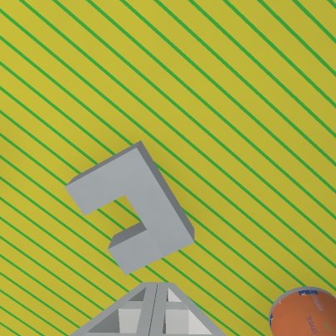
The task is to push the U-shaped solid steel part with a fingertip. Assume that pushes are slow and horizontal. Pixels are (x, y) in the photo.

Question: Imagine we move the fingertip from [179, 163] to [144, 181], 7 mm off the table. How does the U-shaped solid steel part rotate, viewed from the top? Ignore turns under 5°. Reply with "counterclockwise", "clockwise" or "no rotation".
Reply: counterclockwise
